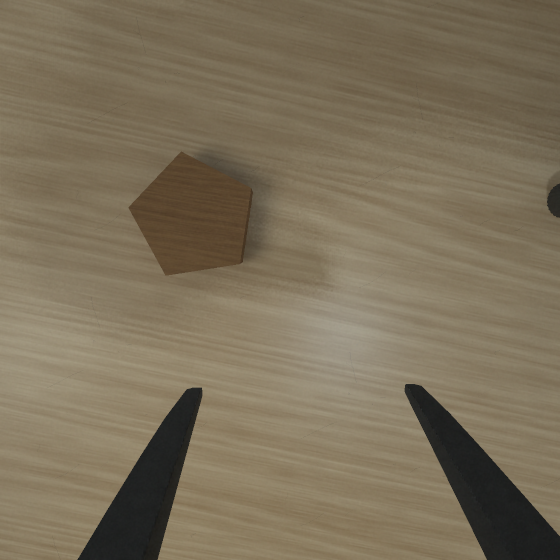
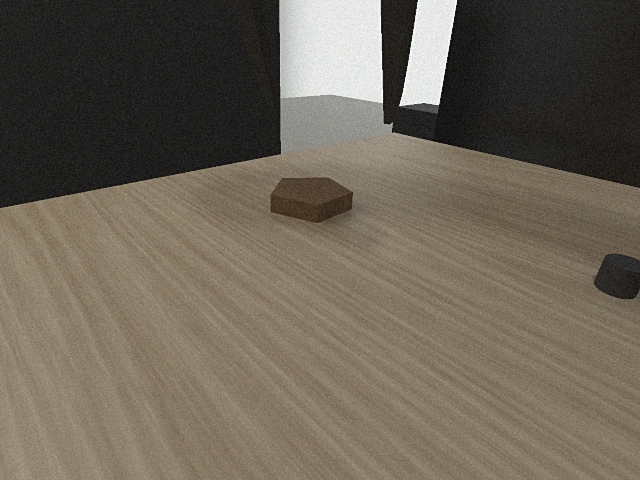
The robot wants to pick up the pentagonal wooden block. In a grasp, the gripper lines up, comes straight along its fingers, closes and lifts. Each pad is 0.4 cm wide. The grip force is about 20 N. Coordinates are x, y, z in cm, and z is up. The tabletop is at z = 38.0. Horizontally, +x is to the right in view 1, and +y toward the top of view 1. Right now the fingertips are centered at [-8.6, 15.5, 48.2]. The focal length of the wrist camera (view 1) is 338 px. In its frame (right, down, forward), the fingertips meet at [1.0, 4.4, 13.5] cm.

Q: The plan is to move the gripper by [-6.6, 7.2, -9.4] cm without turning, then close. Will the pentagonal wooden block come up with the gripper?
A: Yes

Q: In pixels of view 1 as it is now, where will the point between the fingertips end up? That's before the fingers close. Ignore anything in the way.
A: [192, 221]

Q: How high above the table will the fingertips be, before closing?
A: 0.8 cm
